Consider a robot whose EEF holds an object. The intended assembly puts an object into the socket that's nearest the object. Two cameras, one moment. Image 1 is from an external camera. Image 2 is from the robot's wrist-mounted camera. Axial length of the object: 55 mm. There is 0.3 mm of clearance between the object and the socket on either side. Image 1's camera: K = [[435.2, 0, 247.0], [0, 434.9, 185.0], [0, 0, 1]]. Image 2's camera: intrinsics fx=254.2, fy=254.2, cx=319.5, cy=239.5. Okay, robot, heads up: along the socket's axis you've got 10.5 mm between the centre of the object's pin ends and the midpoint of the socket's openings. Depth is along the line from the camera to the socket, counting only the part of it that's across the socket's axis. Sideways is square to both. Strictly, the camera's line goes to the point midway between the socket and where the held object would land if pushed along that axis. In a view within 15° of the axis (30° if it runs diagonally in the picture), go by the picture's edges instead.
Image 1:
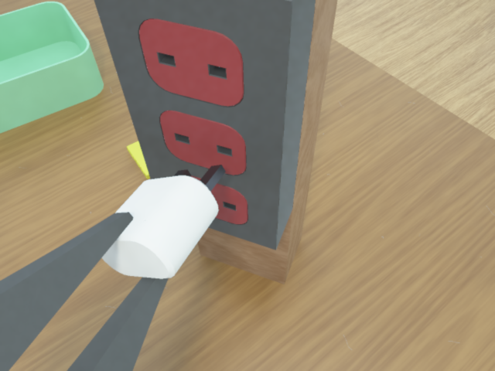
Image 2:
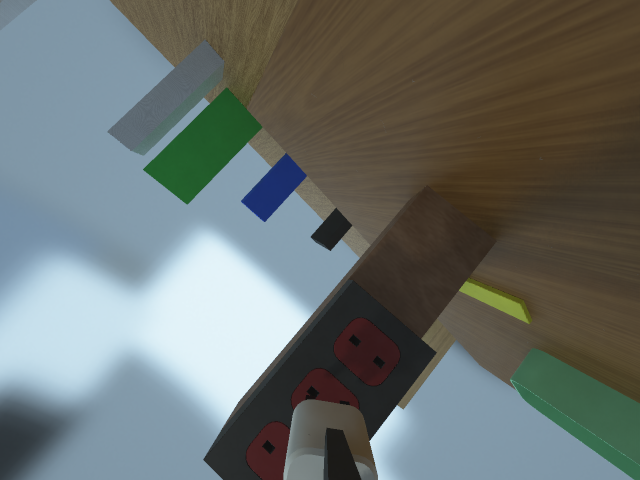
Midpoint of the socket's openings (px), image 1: (203, 144)
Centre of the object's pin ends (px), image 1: (201, 170)
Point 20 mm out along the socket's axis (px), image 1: (183, 175)
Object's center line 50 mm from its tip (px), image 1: (137, 249)
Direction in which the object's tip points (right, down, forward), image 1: [0.44, -0.65, 0.62]
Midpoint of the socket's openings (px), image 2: (325, 403)
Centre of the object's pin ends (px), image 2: (327, 400)
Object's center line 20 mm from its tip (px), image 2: (328, 423)
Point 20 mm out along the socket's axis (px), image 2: (326, 420)
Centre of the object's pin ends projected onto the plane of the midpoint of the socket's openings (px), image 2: (326, 393)
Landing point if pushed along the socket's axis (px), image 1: (211, 154)
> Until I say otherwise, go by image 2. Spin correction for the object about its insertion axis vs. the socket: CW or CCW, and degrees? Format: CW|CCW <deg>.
CW 31.7
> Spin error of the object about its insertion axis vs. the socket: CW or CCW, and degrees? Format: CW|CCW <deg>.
CCW 31.7
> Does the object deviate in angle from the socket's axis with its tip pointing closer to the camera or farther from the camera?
Closer
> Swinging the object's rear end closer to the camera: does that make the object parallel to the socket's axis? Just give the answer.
Yes
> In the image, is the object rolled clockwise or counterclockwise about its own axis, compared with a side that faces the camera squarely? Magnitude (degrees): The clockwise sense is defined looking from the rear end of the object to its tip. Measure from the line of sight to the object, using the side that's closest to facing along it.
Clockwise, 11.8 degrees
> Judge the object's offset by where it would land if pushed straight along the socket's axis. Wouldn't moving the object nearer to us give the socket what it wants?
No
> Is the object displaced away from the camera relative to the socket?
No
